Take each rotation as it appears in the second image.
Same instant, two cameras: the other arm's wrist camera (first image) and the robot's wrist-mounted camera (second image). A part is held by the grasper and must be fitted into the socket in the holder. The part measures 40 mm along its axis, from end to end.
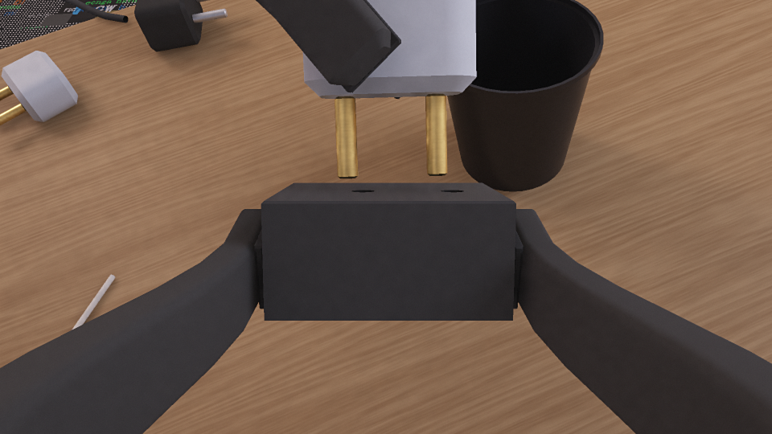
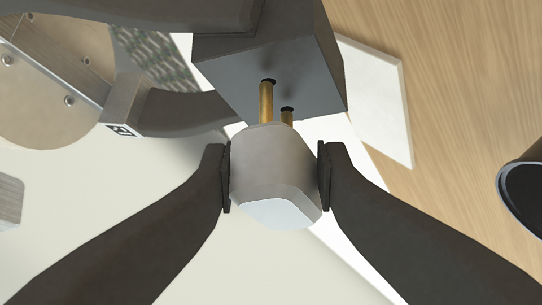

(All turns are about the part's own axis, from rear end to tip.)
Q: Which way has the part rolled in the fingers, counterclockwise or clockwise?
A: counterclockwise

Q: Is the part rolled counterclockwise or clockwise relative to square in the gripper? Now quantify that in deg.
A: counterclockwise, 21.0°
